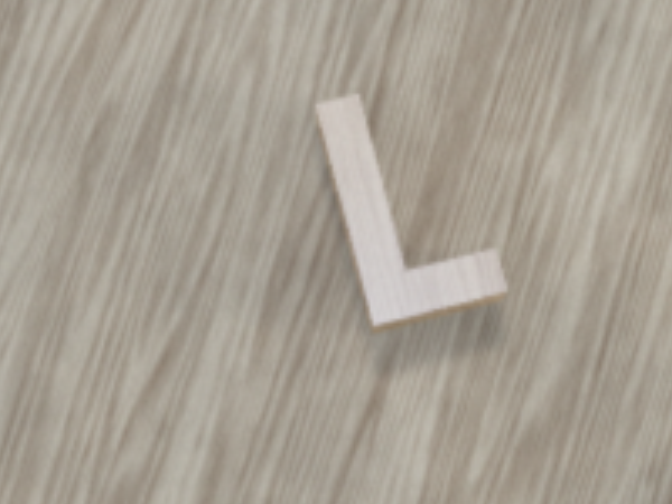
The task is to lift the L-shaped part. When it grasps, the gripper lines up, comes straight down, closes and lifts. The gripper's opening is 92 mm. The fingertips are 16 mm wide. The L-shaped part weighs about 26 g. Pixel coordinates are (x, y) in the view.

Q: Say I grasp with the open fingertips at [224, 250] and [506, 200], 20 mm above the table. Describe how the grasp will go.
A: It's held firmly, and lifts cleanly.
